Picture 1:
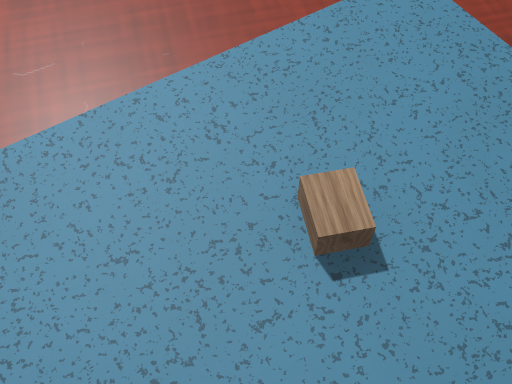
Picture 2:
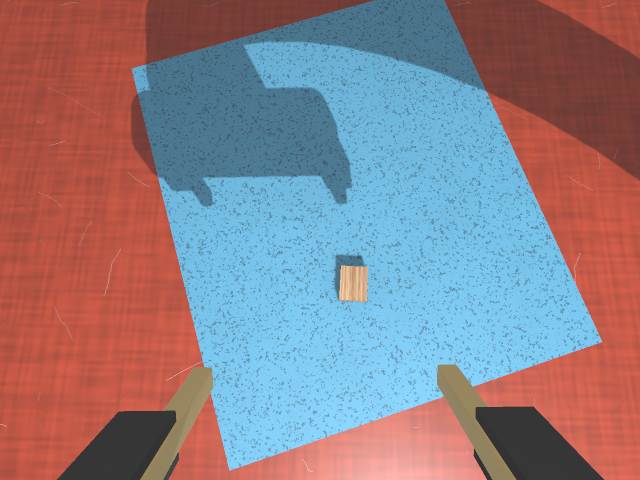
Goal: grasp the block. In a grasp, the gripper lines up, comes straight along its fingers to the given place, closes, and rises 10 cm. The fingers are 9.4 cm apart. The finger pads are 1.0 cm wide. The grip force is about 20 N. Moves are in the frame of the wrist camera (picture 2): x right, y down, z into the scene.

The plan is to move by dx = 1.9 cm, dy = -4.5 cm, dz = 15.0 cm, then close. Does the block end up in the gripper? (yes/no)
no

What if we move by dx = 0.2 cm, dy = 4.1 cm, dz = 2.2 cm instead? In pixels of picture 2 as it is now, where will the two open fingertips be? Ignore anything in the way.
[231, 445] and [427, 443]

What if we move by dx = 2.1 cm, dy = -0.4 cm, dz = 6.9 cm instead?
[280, 328] and [436, 326]

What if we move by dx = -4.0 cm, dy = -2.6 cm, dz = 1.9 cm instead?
[140, 307] and [339, 304]

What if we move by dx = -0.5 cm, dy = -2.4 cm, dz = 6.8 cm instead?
[237, 295] and [393, 293]

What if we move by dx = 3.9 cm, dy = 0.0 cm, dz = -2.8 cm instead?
[302, 405] and [572, 402]

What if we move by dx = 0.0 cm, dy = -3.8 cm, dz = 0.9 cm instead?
[219, 285] and [430, 282]
